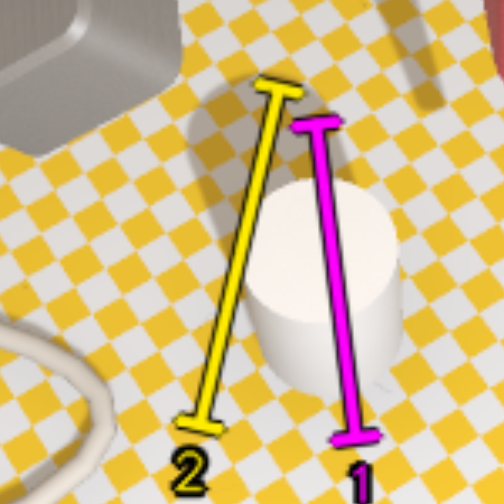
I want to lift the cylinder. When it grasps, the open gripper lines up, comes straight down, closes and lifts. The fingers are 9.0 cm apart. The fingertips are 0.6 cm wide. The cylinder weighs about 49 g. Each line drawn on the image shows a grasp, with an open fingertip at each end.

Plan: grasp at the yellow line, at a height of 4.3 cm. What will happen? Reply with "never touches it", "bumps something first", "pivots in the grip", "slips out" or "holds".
slips out
